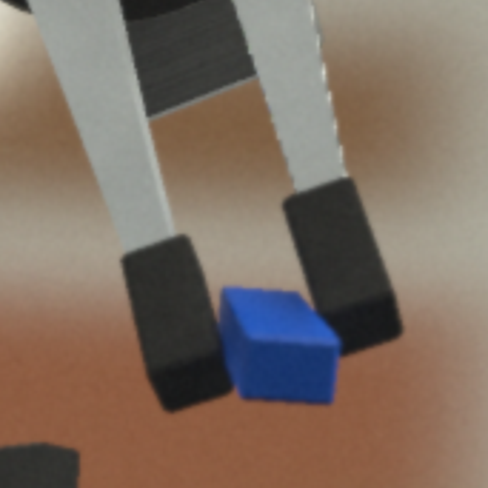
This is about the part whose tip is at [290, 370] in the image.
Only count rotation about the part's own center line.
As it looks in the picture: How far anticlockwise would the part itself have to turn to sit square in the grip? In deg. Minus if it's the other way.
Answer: 24
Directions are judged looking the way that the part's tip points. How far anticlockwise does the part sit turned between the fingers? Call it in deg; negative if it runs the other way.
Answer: 24
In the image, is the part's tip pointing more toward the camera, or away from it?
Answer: toward
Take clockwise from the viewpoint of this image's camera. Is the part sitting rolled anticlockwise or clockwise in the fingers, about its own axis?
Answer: clockwise
